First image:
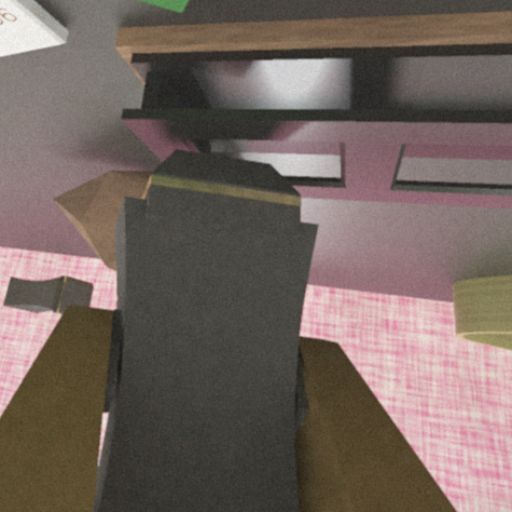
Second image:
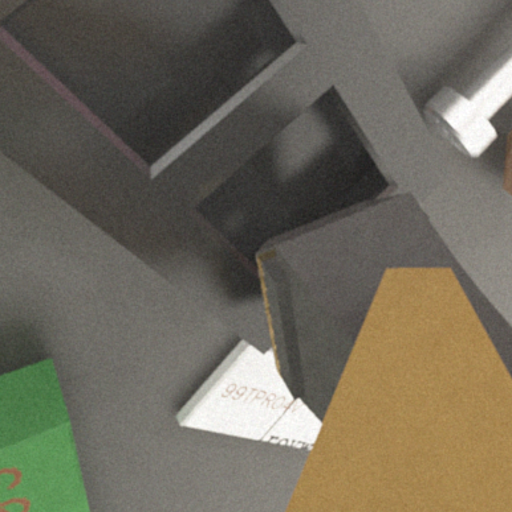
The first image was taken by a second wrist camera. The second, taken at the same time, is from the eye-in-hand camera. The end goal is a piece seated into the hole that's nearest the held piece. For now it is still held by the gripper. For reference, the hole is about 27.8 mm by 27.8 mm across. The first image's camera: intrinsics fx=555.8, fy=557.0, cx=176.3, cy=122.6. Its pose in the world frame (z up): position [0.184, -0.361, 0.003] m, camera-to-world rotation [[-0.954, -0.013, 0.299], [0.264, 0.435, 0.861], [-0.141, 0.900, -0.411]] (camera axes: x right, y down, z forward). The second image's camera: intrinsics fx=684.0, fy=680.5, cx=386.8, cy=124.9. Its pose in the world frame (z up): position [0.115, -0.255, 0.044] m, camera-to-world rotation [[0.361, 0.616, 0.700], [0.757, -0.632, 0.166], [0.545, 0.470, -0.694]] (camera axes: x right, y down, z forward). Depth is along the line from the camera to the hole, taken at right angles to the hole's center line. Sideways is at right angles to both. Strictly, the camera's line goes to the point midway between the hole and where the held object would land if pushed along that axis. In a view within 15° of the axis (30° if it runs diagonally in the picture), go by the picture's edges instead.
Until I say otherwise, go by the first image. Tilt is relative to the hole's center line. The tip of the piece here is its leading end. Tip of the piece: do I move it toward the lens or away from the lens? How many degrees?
Toward the lens, 5°

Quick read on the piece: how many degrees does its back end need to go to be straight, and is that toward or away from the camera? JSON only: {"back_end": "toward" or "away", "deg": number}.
{"back_end": "away", "deg": 5}

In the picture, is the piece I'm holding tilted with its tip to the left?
Yes

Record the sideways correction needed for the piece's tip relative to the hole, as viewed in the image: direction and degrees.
Right, 2°

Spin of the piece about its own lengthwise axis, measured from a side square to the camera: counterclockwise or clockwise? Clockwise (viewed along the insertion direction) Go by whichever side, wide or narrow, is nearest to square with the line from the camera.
Clockwise

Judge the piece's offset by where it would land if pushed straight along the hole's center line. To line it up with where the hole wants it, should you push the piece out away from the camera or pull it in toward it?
Push out

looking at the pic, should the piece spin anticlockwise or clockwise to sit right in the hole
anticlockwise

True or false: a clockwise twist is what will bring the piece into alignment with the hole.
False
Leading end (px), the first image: (212, 172)
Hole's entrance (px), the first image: (269, 165)
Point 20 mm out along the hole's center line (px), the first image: (262, 265)
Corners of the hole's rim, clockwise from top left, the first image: (186, 140), (339, 144), (340, 186), (217, 181)
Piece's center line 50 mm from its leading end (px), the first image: (191, 462)
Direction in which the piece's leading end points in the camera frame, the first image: [0.09, -0.90, 0.43]
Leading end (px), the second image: (321, 259)
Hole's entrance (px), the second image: (305, 198)
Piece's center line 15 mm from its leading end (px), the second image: (363, 313)
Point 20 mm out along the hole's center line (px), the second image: (374, 264)
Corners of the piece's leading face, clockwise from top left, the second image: (267, 239), (363, 201), (367, 276), (280, 315)
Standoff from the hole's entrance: 3.4 mm
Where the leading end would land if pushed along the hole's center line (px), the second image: (311, 248)
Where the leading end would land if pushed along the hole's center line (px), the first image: (214, 156)

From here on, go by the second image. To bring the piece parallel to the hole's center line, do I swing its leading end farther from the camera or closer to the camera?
Closer

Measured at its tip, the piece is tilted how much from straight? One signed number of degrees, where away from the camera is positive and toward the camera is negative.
+3°

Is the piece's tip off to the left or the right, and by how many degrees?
The right, 4°
